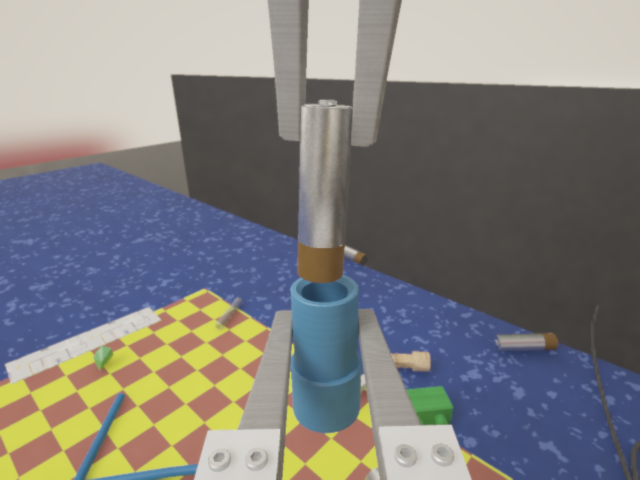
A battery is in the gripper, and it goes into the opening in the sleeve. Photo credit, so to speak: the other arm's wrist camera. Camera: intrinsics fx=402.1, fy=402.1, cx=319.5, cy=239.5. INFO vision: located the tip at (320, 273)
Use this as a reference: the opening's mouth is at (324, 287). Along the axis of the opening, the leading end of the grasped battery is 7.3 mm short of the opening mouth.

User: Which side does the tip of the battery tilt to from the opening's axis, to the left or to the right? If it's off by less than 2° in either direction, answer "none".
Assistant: Left

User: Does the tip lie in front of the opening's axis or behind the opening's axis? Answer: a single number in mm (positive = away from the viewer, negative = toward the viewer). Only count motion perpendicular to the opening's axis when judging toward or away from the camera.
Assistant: -4.1

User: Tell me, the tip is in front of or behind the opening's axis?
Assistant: In front

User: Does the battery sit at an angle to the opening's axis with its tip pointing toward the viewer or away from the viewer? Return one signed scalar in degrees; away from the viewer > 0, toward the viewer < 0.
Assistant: -2

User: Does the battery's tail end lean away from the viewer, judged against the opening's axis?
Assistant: Yes

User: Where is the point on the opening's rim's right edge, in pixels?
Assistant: (348, 286)

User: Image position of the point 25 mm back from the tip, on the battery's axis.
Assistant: (323, 196)

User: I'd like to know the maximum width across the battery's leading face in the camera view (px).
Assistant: 45

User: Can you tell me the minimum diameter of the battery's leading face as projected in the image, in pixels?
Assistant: 20

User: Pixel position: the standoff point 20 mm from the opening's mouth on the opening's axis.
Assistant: (323, 230)

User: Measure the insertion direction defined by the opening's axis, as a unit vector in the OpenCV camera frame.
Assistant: [0.02, 0.92, 0.39]

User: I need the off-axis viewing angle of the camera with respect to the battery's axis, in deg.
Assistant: 64

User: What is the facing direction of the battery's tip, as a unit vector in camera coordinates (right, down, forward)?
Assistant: [-0.04, 0.93, 0.36]

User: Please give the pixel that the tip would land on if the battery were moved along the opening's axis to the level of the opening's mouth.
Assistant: (320, 293)
